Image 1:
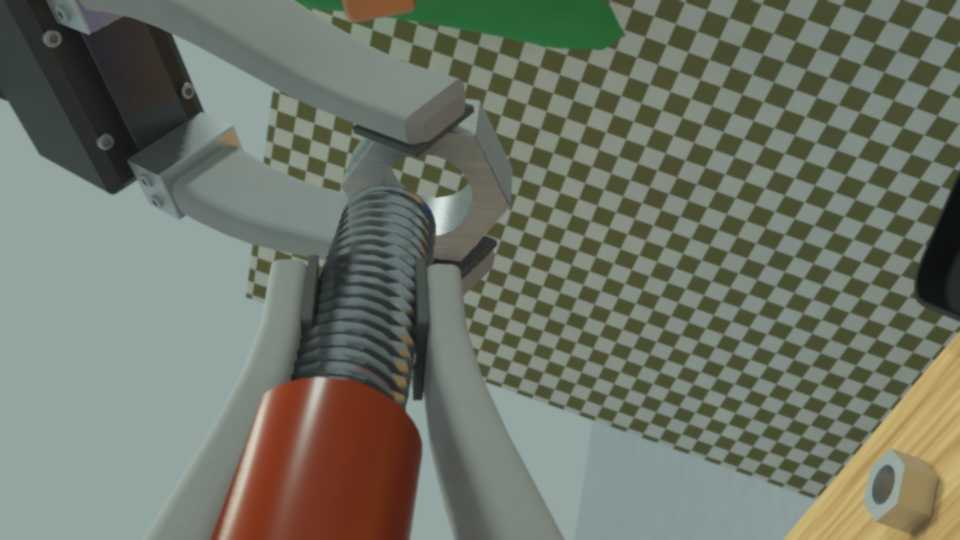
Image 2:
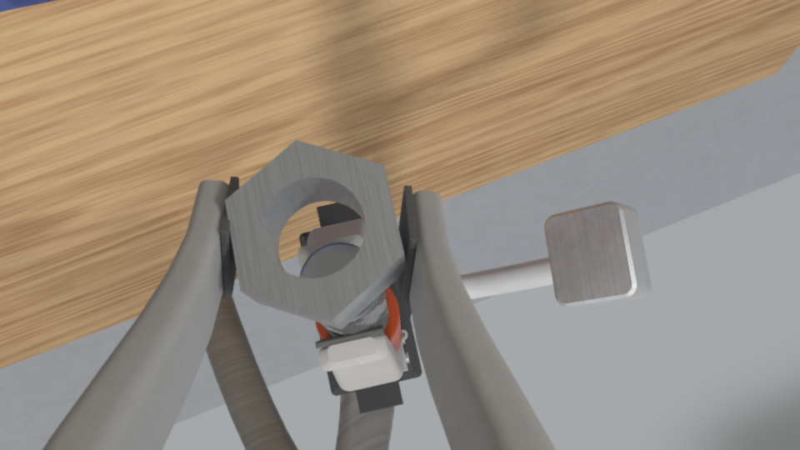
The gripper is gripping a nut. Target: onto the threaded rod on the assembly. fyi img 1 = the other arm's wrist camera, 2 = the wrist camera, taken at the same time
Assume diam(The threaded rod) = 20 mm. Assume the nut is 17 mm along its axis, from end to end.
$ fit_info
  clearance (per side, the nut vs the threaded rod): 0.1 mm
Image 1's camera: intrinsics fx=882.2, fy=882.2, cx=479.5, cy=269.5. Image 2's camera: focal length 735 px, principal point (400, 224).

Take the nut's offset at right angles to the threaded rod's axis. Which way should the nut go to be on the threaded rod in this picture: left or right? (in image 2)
right
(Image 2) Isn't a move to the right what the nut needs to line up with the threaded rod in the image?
Yes
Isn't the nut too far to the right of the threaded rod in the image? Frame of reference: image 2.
No
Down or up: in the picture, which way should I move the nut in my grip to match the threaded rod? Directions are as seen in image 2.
down
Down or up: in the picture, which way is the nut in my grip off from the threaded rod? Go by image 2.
up
